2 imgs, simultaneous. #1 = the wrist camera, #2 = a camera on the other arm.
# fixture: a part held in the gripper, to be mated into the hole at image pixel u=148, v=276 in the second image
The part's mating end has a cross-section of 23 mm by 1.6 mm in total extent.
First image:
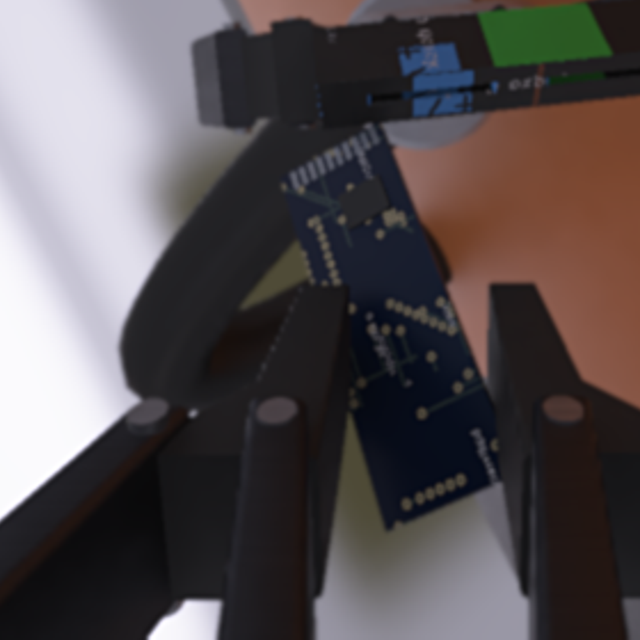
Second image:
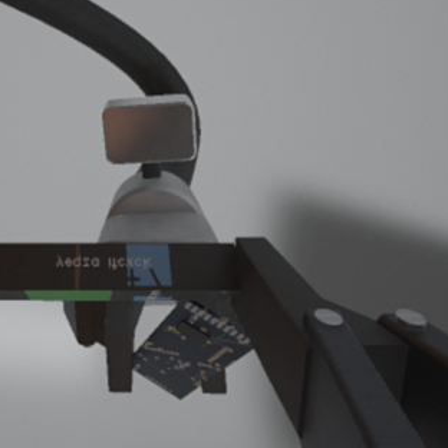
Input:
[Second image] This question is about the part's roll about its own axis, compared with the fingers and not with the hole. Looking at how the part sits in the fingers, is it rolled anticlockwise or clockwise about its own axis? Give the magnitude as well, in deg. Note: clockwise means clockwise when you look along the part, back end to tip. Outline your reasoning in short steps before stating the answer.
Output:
Across its tip, its midline runs from (185, 296) to (261, 341)
Square in the fingers, that would run from (183, 313) to (261, 323)
So it's rolled about 25° anticlockwise
Final answer: anticlockwise, 25 deg
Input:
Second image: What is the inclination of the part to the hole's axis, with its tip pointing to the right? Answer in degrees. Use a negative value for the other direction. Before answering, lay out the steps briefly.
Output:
Tip at (222, 318)
50 mm back along its center line: (164, 370)
If it were straight, that would be at (189, 335)
The difference has a component of 28.9 px to the left
At about 2.76 px/mm, that's 28.9 / 2.76 = 10.5 mm
Its back end leans asin(10.5 / 50) = 12° that way, so its tip points to the right
Final answer: 12
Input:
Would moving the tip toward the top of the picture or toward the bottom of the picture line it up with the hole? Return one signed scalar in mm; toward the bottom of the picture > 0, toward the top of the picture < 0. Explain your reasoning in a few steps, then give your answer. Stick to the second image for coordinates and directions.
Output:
Tip at (222, 318), hole at (148, 276)
Gap along the axis ≈ 1.5 mm
Pushed straight in, it lands at (224, 317)
Its miss has a component of 42.0 px toward the bottom of the picture
Scale that way ≈ 3.81 px/mm
Offset = 42.0 / 3.81 = 11.0 mm
Final answer: -11.0
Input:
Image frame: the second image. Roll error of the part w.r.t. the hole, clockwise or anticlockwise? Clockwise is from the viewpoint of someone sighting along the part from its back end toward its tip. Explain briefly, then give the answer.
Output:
Across its tip, its midline runs from (185, 296) to (261, 341)
Matched to the hole, that would run from (183, 316) to (260, 320)
So it's rolled about 29° anticlockwise
Final answer: anticlockwise
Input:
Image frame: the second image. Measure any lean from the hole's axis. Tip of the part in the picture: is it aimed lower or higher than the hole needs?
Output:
higher
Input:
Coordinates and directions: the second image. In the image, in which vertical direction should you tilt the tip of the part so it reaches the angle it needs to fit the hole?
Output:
Down
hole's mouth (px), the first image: (432, 94)
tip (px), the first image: (330, 151)
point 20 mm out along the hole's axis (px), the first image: (452, 177)
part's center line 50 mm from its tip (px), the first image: (421, 415)
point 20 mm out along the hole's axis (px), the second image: (141, 288)
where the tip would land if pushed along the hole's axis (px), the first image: (330, 145)
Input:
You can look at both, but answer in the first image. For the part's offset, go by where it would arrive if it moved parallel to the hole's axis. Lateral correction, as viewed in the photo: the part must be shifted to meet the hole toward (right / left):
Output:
Right
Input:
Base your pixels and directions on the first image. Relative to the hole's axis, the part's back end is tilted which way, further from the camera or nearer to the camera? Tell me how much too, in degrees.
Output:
further, 14 deg
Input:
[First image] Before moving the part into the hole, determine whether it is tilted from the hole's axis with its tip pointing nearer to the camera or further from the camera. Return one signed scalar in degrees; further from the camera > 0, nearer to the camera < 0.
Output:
-14
